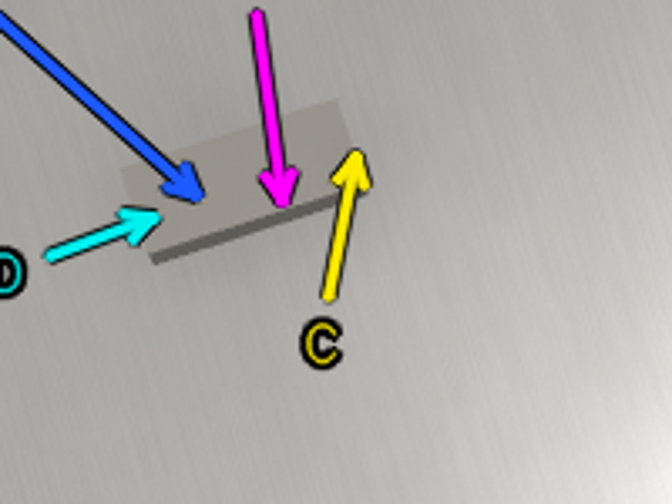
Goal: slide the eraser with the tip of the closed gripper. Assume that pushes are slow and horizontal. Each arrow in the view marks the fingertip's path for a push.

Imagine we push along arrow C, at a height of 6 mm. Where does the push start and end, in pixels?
From [328, 296] to [356, 156]

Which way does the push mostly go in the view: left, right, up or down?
up

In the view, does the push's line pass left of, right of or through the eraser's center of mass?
Right of it

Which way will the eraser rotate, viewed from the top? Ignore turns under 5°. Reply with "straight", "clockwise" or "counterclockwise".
counterclockwise
